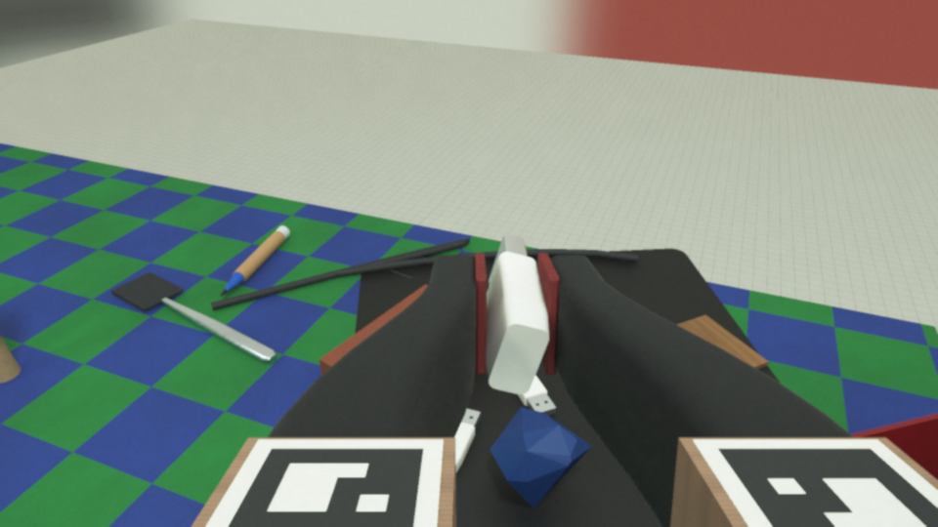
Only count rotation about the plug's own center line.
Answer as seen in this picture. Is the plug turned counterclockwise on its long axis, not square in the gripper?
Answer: no
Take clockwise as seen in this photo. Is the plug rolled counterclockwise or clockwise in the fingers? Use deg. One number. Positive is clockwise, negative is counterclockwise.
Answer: 15.7
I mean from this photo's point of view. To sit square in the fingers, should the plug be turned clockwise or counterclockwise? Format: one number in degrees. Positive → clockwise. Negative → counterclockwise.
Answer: -15.7
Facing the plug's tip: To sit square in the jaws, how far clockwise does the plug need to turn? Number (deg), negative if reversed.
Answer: 15.7
